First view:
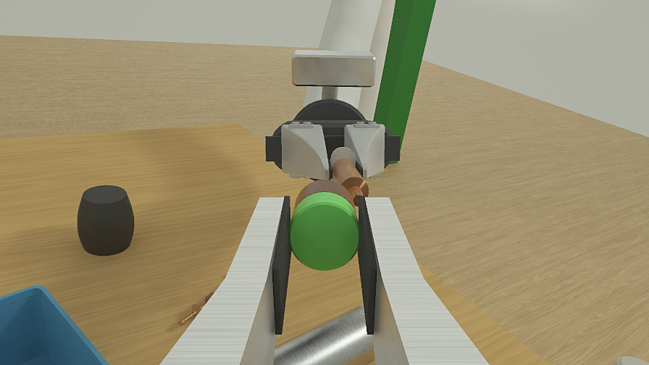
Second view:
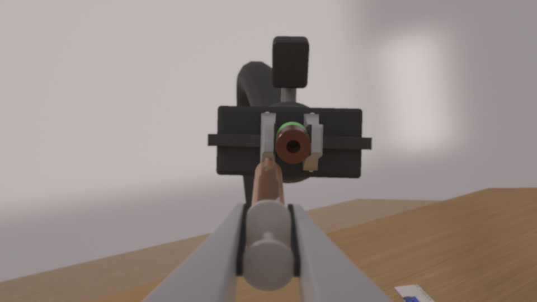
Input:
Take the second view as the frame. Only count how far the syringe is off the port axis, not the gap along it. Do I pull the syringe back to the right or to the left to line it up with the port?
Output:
right
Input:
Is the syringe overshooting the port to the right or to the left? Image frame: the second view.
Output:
left
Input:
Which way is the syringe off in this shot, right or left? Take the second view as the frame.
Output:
It's off to the left.
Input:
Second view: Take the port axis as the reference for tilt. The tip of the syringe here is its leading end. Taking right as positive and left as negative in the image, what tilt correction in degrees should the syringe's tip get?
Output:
2°
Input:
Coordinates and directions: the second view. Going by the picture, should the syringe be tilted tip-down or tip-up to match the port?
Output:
tip-down
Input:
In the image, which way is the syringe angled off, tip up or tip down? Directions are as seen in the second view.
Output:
Tip up
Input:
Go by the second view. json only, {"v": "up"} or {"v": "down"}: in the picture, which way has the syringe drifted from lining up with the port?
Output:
{"v": "down"}
